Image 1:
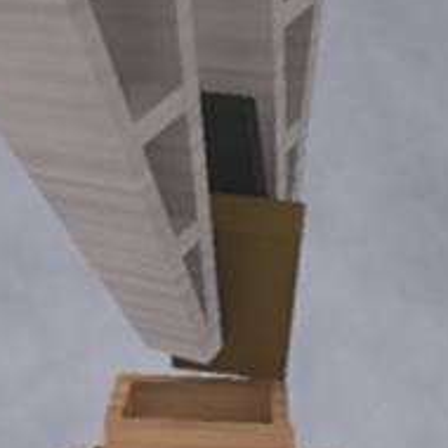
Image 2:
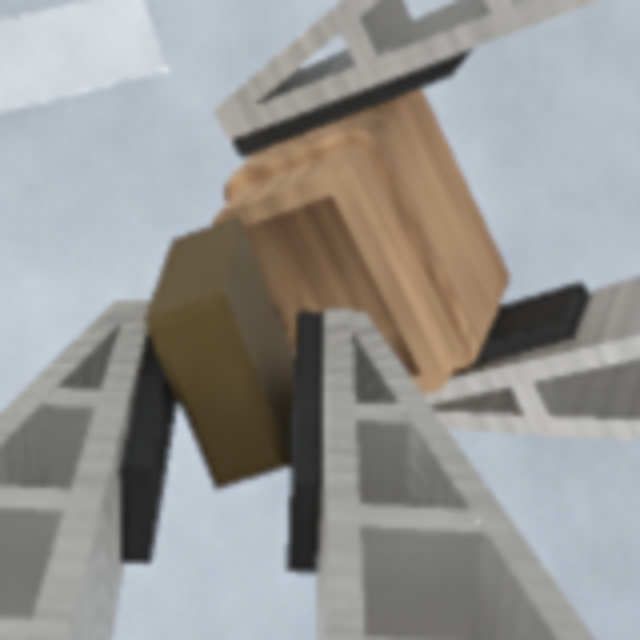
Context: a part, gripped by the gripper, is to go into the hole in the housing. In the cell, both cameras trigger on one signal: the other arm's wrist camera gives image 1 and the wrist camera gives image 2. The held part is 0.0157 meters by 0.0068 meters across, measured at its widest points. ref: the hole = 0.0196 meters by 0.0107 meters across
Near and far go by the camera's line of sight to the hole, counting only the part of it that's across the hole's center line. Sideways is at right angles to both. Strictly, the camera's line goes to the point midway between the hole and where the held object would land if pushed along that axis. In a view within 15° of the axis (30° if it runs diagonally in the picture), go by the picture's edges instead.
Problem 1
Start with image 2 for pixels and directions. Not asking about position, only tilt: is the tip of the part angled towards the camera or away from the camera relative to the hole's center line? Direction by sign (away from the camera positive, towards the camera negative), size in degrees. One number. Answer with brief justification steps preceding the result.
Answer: Tip at (235, 299)
20 mm back along its center line: (223, 372)
If it were straight, that would be at (153, 401)
The difference has a component of 56.1 px towards the camera
At about 9.52 px/mm, that's 56.1 / 9.52 = 5.9 mm
Its back end leans asin(5.9 / 20) = 17° that way, so its tip points away from the camera
=> 17

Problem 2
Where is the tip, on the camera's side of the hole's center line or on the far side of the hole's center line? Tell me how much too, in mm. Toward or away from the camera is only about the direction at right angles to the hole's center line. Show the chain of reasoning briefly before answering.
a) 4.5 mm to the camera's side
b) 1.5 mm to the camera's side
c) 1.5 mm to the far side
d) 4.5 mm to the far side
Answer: Image 2: tip at (235, 299), hole at (329, 301)
Image 1: tip at (231, 361), hole at (199, 401)
Let g be the gap along the axis, d the offset away from image 2's camera, and s the offset to the right in image 2
s ≈ -7.3 mm
In image 2 it looks 4.8 mm out along the axis: 0.52 g + 0.85 d + 0.04 s = 4.8
In image 1 it looks 5.6 mm out along the axis: 0.88 g + 0.42 d - 0.22 s = 5.6
Solving: g = 2.4 mm, d = 4.5 mm
=> d

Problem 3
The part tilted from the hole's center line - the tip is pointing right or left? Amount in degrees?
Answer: 9° left

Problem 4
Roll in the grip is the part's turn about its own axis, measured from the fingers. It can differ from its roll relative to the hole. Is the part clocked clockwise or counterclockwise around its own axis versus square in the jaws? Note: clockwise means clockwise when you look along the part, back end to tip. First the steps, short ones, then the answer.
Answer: Across its tip, its midline runs from (210, 308) to (260, 290)
Square in the fingers, that would run from (208, 298) to (262, 300)
So it's rolled about 23° counterclockwise
=> Counterclockwise

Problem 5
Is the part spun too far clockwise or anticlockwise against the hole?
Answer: clockwise

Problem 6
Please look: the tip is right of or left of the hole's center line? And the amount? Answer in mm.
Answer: 7.3 mm left
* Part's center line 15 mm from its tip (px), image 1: (234, 278)
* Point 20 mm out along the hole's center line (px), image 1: (201, 256)
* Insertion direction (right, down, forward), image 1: [-0.02, 0.86, 0.50]
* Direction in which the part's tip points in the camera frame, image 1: [-0.02, 0.65, 0.76]
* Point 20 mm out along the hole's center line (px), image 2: (259, 405)
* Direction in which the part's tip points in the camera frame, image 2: [0.05, -0.28, 0.96]
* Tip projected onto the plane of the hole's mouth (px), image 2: (244, 288)
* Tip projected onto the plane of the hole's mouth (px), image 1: (230, 376)

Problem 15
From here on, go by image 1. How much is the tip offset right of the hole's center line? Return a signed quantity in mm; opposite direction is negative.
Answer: 4.2

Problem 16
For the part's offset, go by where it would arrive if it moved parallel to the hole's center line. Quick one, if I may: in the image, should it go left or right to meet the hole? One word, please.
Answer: left

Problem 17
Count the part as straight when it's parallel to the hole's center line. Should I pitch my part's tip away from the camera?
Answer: No.

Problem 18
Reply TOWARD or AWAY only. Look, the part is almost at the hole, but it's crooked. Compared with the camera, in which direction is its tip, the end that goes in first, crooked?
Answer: AWAY

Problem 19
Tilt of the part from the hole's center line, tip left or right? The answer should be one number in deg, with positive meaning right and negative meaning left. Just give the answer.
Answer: 0
